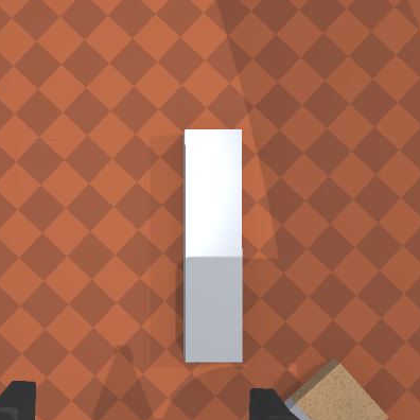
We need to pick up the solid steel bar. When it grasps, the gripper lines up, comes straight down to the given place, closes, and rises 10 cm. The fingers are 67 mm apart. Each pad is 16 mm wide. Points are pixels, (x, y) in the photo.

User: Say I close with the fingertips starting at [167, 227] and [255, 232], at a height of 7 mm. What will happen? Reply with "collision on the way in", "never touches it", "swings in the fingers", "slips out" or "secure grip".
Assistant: secure grip
